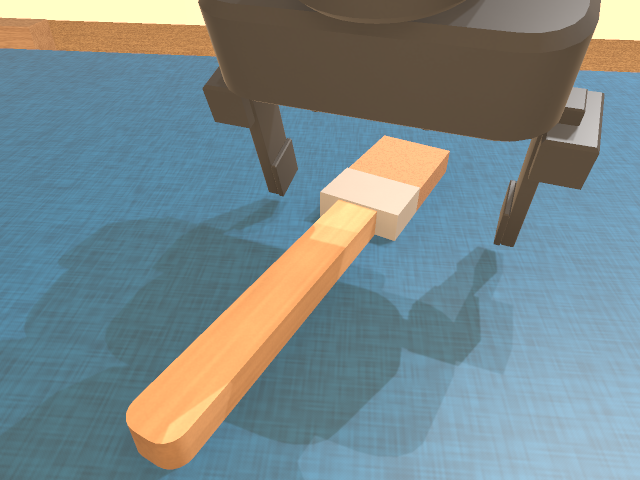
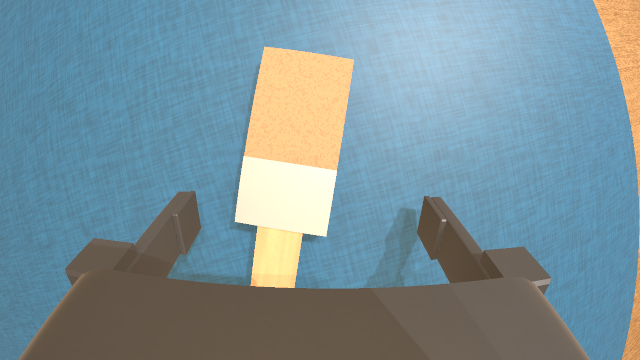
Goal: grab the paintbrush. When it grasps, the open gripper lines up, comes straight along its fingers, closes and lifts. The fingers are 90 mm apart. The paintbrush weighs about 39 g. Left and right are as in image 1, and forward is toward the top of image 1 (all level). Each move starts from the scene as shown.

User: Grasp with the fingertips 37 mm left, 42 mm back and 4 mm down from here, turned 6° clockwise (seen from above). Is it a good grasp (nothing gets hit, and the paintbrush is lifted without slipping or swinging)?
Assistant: Yes.

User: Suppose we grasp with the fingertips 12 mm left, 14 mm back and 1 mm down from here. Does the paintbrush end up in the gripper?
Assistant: Yes.

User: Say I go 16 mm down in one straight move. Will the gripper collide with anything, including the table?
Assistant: Yes.

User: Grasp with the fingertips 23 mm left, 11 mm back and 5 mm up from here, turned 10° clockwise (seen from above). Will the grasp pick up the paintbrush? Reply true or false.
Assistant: false

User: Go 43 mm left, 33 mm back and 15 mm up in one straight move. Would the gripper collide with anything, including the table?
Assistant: No.

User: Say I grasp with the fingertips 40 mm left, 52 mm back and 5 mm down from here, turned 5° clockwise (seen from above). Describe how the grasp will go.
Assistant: It's held firmly, and lifts cleanly.

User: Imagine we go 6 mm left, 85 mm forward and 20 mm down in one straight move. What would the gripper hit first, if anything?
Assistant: The table

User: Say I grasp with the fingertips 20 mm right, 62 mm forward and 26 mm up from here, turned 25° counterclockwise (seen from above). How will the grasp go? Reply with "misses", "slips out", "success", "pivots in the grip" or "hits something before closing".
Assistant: misses
